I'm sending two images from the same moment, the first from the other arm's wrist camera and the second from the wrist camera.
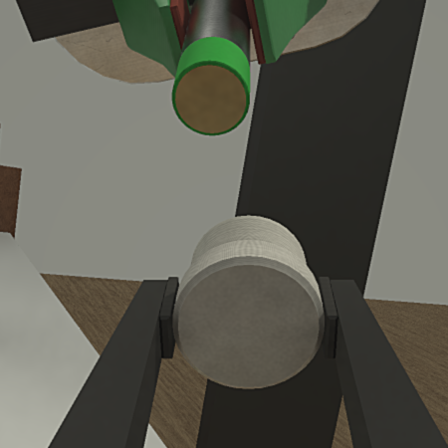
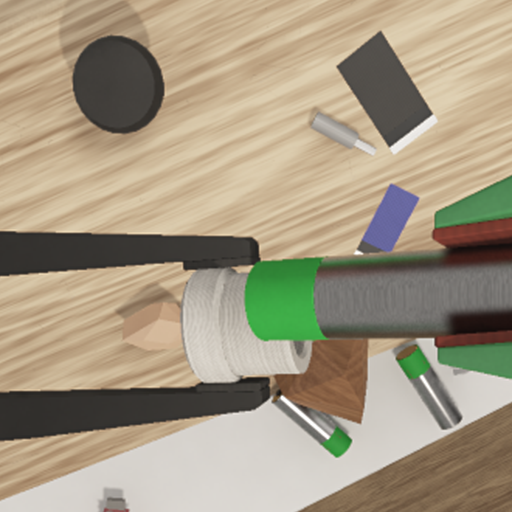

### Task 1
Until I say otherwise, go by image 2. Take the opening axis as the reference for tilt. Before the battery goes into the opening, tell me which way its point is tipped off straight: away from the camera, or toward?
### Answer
Away
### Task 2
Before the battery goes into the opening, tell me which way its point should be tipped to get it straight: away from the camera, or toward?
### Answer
Toward
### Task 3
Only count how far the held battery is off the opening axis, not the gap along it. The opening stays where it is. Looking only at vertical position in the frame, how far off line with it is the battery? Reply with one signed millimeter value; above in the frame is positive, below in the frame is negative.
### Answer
+4 mm
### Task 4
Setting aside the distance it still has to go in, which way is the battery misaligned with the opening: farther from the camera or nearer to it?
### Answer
Nearer
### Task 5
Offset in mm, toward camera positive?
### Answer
34 mm
